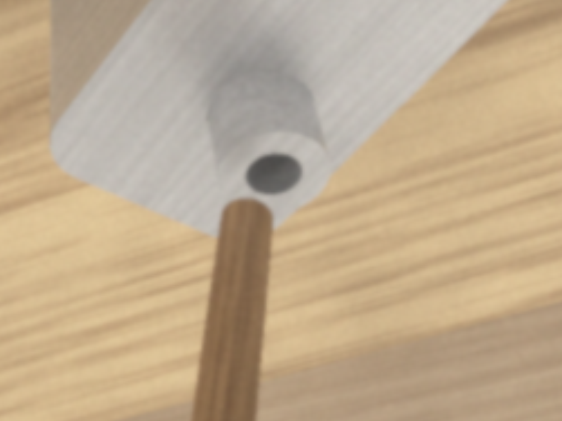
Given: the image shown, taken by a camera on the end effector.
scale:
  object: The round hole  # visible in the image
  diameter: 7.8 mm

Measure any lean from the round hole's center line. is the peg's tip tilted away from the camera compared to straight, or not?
yes
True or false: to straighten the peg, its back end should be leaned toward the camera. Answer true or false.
false
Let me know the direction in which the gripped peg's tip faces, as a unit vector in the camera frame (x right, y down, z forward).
[0.21, -0.56, 0.80]
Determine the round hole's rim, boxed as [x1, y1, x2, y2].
[245, 153, 302, 194]
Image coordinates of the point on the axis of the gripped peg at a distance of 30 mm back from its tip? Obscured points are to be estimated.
(228, 382)
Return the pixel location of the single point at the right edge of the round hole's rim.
(302, 169)
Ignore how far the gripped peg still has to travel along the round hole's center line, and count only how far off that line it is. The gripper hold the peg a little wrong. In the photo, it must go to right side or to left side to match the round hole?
Right side
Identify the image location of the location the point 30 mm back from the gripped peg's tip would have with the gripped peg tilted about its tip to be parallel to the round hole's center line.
(280, 406)
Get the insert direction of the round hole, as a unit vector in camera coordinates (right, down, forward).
[0.00, -0.66, 0.75]
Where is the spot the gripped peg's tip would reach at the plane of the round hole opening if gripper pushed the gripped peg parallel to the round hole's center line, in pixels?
(239, 177)
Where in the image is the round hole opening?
(273, 174)
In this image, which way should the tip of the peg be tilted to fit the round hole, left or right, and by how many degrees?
Left, 10 degrees
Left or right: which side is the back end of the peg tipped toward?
Left
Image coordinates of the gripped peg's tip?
(247, 218)
